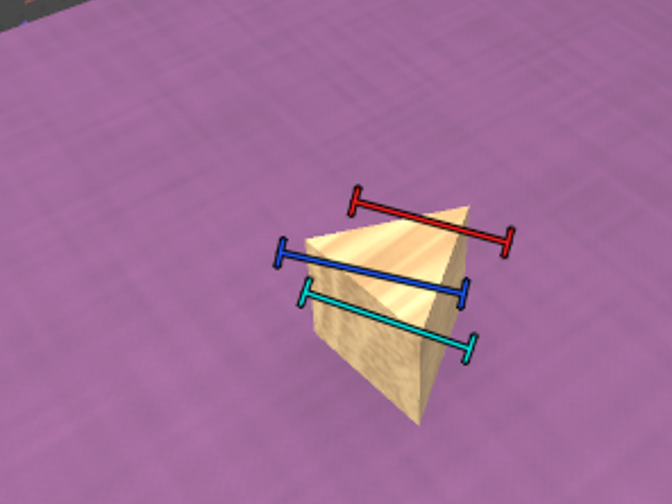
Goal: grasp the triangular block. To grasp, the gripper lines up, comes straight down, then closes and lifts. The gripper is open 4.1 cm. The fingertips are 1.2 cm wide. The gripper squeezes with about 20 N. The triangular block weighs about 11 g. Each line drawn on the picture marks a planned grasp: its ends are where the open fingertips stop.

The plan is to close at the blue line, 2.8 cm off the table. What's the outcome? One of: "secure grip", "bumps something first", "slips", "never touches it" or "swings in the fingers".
secure grip
